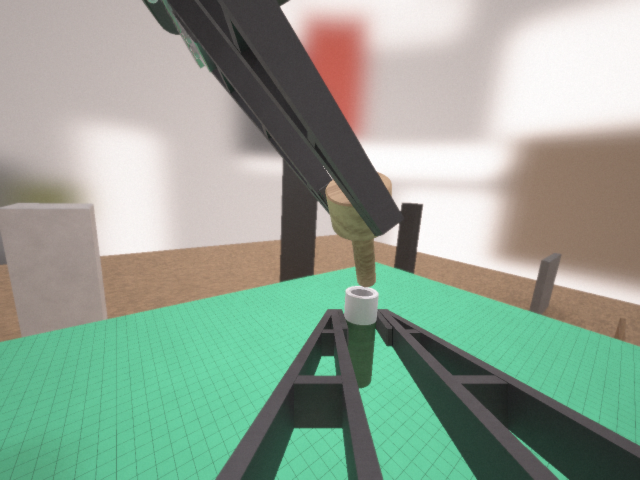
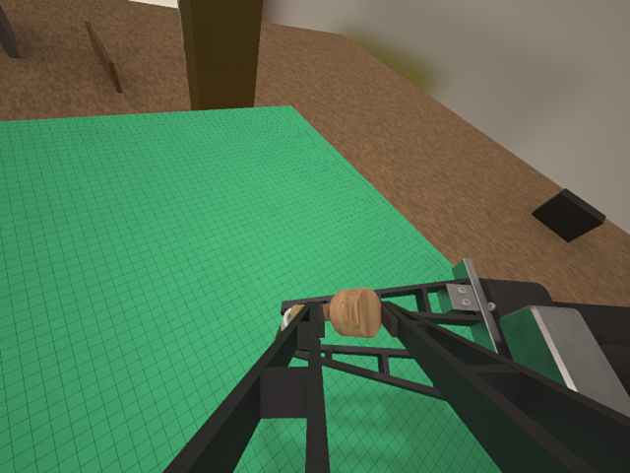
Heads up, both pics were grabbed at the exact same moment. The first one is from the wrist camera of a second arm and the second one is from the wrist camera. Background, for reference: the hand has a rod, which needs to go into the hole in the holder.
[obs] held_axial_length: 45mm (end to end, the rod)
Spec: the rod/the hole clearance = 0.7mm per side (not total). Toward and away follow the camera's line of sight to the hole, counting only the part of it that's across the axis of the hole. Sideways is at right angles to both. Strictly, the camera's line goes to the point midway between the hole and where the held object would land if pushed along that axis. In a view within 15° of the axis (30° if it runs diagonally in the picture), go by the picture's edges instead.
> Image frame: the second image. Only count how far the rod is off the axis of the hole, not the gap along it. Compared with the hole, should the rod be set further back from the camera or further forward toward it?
Further forward

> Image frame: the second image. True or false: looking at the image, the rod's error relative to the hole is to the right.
False

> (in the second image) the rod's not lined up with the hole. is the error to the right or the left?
to the left

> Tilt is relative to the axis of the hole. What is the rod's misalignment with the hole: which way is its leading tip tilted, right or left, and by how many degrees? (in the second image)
Left, 36 degrees

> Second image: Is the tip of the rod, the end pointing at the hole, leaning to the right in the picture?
No

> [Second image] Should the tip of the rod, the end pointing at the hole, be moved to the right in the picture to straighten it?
Yes
